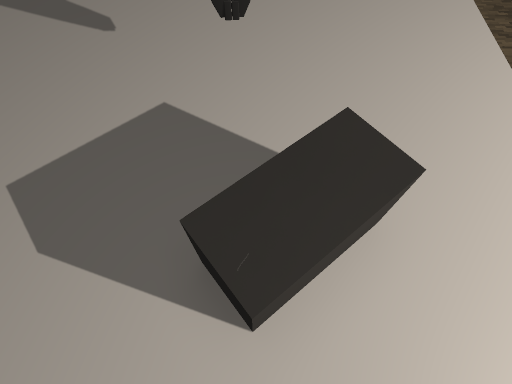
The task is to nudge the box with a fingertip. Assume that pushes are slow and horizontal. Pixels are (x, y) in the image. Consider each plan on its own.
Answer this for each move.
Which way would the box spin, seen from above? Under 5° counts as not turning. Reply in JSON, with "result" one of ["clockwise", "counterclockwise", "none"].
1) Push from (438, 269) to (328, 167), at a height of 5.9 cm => {"result": "counterclockwise"}
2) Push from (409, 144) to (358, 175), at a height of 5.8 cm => {"result": "none"}
